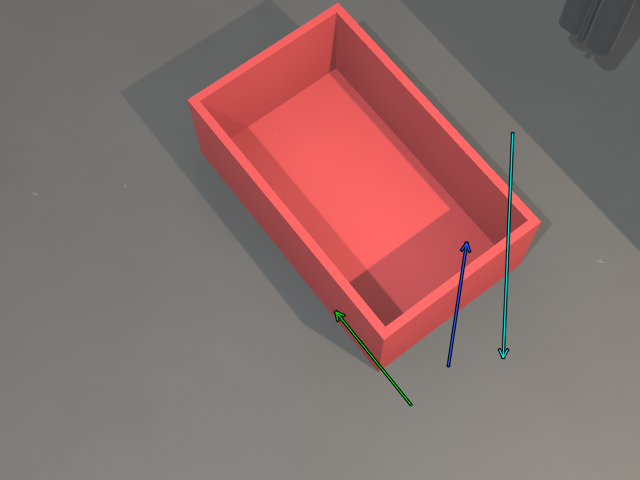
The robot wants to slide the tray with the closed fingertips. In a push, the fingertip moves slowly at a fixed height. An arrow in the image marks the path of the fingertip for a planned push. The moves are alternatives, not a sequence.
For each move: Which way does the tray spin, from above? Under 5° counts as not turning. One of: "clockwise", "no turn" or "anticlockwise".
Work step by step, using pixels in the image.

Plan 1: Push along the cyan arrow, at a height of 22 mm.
Center of mass: [357, 190]
Path: [512, 133] to [503, 357]
Looking along the push, its line passes 71 mm left of the center of mass.
Pushing on the left turns it clockwise.
Answer: clockwise

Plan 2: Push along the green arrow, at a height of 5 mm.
Center of mass: [357, 190]
Path: [410, 404] to [335, 311]
Looking along the push, its line passes 42 mm left of the center of mass.
Pushing on the left turns it clockwise.
Answer: clockwise
